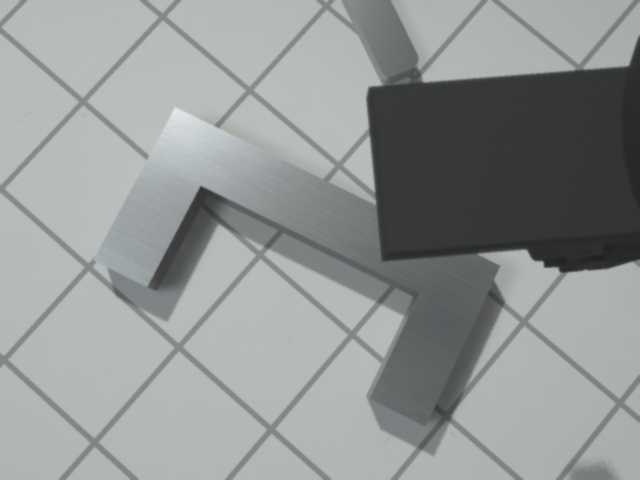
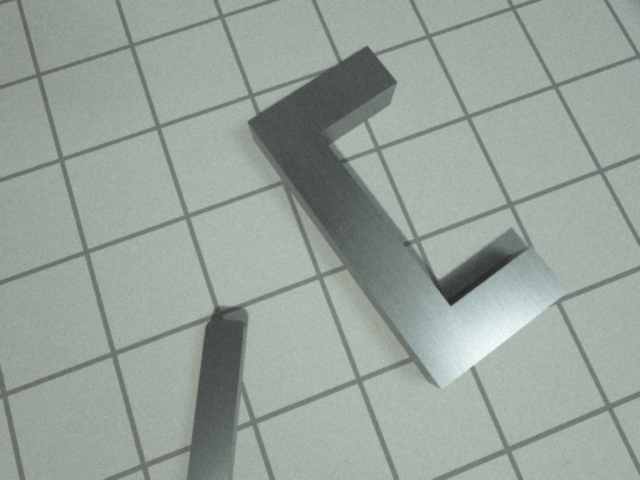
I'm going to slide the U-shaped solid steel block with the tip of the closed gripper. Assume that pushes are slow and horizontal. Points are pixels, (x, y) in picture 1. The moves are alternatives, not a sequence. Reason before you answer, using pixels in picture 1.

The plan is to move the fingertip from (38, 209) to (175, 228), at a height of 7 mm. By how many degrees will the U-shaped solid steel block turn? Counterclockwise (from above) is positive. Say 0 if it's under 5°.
Center of mass: (307, 245)
Looking along the push, its line passes 1 mm right of the center of mass.
That leaves almost no lever to turn it.
Answer: 0

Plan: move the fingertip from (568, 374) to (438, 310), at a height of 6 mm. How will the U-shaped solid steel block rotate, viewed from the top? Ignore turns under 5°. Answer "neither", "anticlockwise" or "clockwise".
Center of mass: (307, 245)
The line of the push goes through the center of mass.
That leaves almost no lever to turn it.
Answer: neither

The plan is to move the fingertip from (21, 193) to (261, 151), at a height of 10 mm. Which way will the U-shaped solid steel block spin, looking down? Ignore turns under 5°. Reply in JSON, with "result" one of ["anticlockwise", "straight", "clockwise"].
Center of mass: (307, 245)
Looking along the push, its line passes 40 mm left of the center of mass.
Pushing on the left turns it clockwise.
Answer: {"result": "clockwise"}

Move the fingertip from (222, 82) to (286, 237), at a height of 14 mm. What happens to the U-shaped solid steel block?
Center of mass: (307, 245)
Looking along the push, its line passes 7 mm right of the center of mass.
Pushing on the right turns it counterclockwise.
Answer: It slides, and turns counterclockwise by about 20° (seen from above).

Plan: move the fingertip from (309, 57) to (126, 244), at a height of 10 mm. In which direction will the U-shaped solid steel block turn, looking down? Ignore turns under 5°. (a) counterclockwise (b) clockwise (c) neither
Center of mass: (307, 245)
Looking along the push, its line passes 51 mm right of the center of mass.
Pushing on the right turns it counterclockwise.
Answer: a
